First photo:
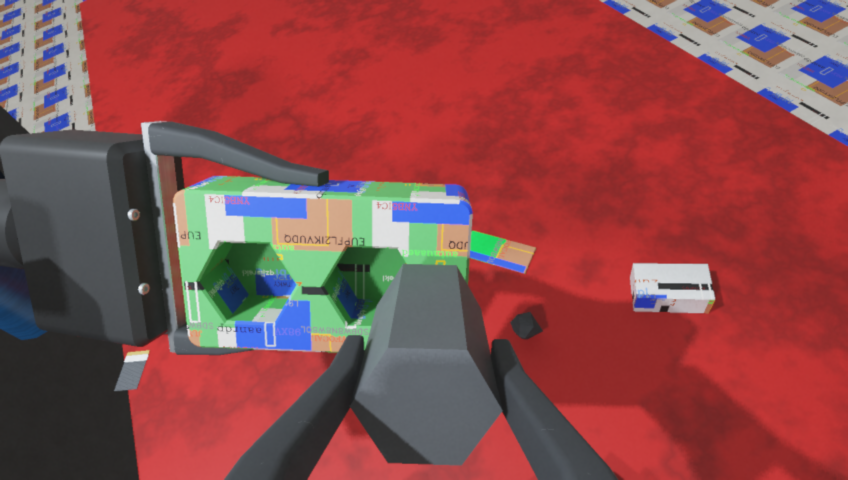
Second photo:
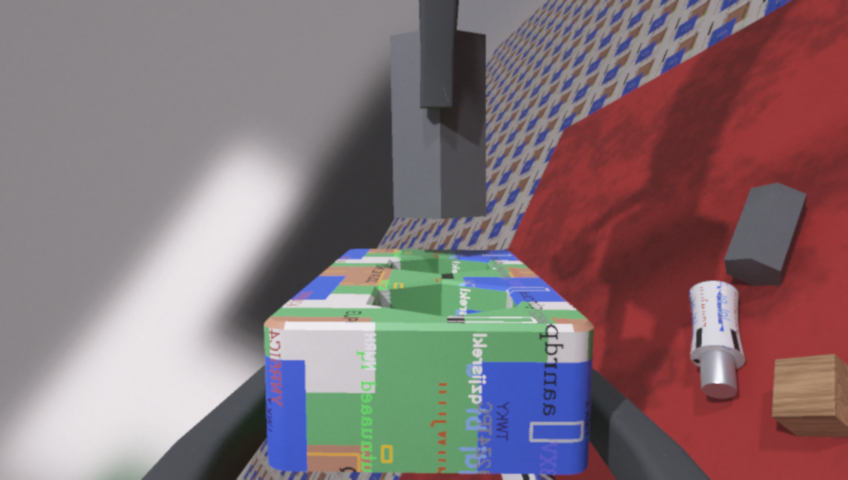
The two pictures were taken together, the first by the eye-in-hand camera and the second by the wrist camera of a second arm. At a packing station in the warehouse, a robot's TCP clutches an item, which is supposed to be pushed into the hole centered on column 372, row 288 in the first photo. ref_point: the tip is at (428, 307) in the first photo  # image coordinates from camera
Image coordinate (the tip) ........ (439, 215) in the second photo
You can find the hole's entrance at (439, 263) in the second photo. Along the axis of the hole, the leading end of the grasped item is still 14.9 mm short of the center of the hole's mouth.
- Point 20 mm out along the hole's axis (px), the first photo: (365, 310)
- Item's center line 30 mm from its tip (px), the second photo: (438, 134)
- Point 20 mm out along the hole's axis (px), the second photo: (440, 204)
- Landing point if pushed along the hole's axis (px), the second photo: (438, 254)
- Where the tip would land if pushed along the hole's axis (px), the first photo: (429, 291)
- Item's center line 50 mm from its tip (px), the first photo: (426, 380)
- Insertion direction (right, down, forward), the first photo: [0.02, -0.30, 0.95]

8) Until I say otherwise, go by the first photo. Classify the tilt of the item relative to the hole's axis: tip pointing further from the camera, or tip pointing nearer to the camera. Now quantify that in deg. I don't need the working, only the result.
Further, 1 degree

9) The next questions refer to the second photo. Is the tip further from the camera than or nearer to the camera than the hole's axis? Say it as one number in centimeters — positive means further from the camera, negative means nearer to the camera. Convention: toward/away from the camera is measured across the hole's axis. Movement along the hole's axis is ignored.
+2.25

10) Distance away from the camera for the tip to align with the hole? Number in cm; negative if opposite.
-2.25
